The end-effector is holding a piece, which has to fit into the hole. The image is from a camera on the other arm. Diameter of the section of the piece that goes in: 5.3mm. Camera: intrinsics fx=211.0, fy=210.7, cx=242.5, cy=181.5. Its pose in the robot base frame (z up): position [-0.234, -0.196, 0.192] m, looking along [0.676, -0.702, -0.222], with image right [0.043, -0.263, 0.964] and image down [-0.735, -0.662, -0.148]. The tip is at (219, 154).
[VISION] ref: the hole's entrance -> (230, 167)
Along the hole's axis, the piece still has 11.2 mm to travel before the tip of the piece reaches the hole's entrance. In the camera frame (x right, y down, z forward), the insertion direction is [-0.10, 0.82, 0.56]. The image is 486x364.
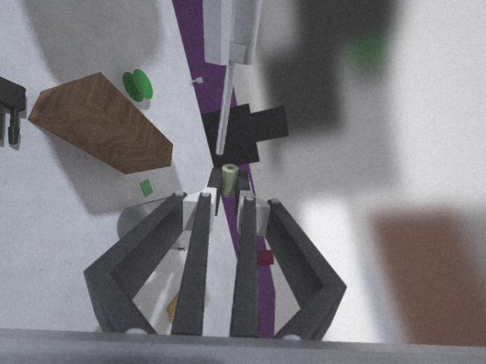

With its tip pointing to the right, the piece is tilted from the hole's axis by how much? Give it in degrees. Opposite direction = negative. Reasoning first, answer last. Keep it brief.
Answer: Tip at (219, 154)
50 mm back along its center line: (229, 77)
If it were straight, that would be at (222, 77)
The difference has a component of 6.7 px to the right
At about 1.7 px/mm, that's 6.7 / 1.7 = 3.9 mm
Its rear end leans asin(3.9 / 50) = 4° that way, so its tip points to the left
=> -4
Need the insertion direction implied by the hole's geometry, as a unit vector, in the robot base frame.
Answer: [-0.23, -0.91, -0.35]
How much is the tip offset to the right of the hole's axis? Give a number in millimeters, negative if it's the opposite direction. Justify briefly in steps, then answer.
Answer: Tip at (219, 154), hole at (230, 167)
Gap along the axis ≈ 11.2 mm
Pushed straight in, it lands at (218, 167)
Its miss has a component of 11.8 px to the left
Scale that way ≈ 1.34 px/mm
Offset = 11.8 / 1.34 = 8.8 mm
=> -8.8
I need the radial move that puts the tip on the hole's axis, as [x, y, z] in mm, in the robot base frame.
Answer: [1.8, -3.5, 7.9]
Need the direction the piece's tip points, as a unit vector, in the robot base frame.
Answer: [-0.32, -0.86, -0.41]
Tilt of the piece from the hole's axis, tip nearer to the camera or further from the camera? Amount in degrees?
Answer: Nearer, 5 deg
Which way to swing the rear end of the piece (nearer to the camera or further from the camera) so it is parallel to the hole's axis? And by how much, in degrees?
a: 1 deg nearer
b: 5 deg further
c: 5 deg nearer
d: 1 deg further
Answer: c
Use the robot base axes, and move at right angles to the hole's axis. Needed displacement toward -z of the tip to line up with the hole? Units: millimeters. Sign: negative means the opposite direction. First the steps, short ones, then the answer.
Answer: Move to the right ≈ 8.8 mm, along [0.06, -0.37, 0.93]
Move further from the camera ≈ 1.3 mm, along [0.97, -0.20, -0.14]
z: 8.8 × 0.93 + 1.3 × -0.14 = 8.0 mm
=> -8.0
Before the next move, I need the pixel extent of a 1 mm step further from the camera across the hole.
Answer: 0.7
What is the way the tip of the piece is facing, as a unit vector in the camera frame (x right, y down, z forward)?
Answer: [-0.18, 0.86, 0.48]
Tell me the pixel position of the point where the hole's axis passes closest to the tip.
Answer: (231, 154)
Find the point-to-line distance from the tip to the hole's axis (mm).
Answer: 8.9 mm
